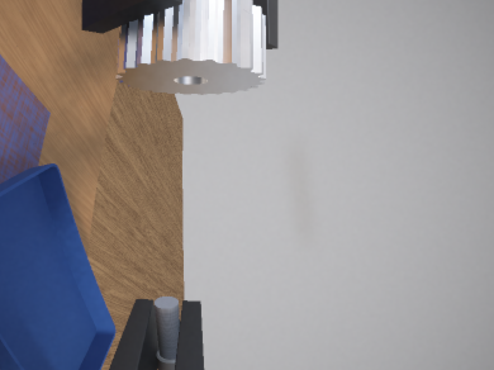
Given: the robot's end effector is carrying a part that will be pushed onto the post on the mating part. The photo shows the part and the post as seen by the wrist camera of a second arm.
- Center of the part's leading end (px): x=191, y=80
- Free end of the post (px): x=166, y=302
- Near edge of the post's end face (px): x=166, y=308
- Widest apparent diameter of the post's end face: 24 px
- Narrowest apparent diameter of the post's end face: 13 px
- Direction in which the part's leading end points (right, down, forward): [-0.02, 0.99, 0.12]
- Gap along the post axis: 59.6 mm
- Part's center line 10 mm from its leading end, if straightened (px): x=191, y=37
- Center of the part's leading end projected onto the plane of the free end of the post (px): x=193, y=321
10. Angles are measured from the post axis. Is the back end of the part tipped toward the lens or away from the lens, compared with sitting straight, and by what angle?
Away from the lens, 5°
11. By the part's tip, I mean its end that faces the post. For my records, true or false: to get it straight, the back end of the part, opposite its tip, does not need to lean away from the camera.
True
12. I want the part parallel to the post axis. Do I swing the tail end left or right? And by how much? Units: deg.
1 deg left
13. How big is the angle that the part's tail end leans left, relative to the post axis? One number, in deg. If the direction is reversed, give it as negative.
-1
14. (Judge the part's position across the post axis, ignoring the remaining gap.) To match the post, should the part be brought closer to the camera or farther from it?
Farther
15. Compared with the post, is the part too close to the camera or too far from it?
Too close
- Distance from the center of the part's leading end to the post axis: 12.6 mm
